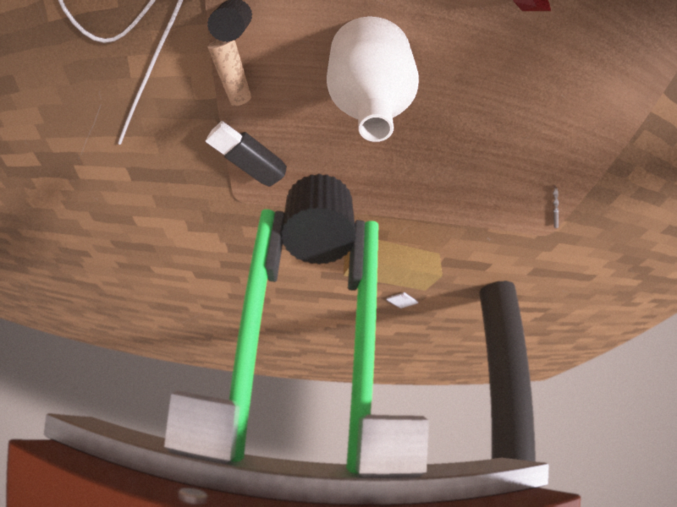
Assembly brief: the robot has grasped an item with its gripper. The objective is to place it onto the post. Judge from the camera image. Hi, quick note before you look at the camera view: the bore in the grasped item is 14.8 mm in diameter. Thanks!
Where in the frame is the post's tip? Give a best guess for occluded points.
[375, 128]

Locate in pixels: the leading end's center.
[319, 202]

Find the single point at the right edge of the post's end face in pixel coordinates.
[393, 129]

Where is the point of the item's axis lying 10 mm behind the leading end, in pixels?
[318, 224]

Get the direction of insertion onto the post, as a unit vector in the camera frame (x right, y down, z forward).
[0.04, -0.84, 0.54]

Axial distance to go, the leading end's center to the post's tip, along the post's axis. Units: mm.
41 mm

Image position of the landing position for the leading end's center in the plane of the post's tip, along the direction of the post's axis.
[328, 117]

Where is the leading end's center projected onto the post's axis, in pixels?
[380, 214]

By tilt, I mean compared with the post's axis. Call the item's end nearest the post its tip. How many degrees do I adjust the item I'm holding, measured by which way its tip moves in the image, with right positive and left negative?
4°

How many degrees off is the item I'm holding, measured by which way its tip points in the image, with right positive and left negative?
-4°

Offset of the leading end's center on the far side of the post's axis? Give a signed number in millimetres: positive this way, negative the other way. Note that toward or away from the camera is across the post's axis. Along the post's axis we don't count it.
-5

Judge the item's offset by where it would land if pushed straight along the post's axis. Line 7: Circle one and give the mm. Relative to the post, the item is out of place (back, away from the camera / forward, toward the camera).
Forward, toward the camera, 5 mm

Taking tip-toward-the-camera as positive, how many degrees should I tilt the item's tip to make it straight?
14 degrees

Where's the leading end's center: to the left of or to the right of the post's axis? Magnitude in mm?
Left, 18 mm

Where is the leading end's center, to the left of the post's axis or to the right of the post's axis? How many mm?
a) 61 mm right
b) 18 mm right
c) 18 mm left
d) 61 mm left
c

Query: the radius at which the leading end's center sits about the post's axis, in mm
18 mm
